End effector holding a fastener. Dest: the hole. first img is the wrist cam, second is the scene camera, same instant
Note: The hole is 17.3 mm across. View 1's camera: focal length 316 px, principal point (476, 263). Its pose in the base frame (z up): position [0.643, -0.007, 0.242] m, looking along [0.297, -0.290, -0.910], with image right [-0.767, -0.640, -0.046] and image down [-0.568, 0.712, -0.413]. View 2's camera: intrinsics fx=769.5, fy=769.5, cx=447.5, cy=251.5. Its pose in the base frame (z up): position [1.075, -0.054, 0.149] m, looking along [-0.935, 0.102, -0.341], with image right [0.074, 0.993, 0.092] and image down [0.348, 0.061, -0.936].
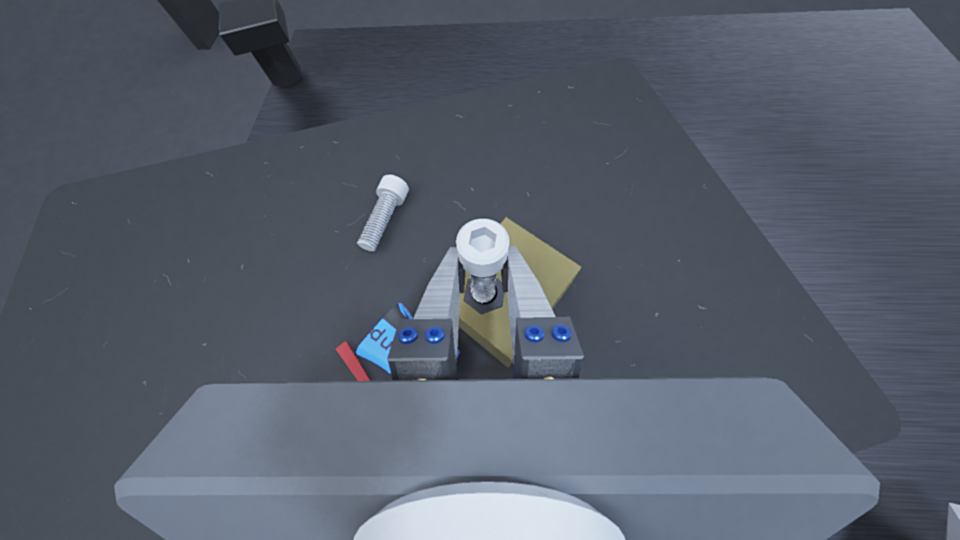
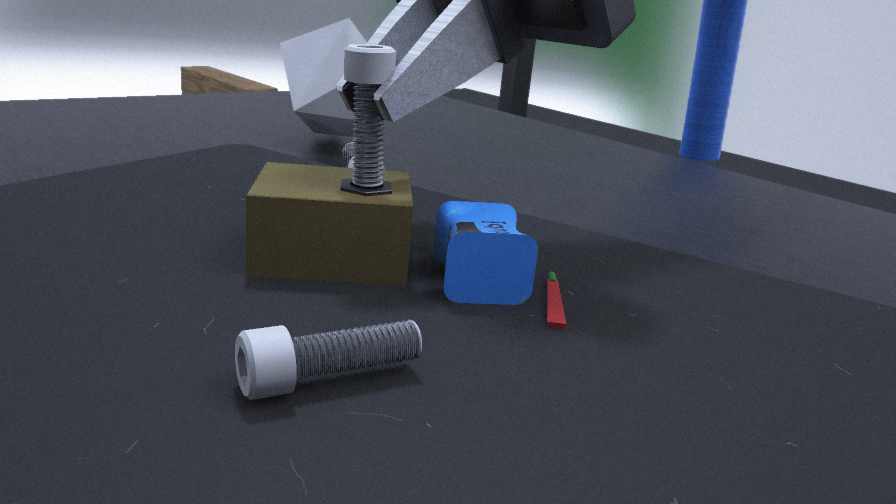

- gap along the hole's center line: 1 mm

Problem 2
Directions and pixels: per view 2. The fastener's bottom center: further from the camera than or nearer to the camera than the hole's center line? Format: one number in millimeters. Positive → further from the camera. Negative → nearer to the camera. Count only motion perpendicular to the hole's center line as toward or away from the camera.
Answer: -1
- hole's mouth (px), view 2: (366, 184)
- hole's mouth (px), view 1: (484, 292)
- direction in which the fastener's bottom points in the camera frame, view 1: [0.02, 0.44, 0.90]
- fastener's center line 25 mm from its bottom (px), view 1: (483, 276)
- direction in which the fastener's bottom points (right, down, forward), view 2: [-0.05, 0.94, 0.35]
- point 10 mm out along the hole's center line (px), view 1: (484, 286)
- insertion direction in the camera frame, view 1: [0.05, 0.41, 0.91]
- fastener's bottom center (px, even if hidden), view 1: (483, 291)
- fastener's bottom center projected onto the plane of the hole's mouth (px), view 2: (367, 184)

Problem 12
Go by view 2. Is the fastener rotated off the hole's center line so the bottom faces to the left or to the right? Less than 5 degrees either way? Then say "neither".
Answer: neither

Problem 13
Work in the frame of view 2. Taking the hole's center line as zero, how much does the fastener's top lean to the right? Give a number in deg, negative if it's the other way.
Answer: -2
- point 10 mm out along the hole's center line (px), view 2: (367, 165)
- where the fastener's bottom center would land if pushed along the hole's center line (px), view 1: (483, 291)
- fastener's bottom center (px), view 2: (367, 183)
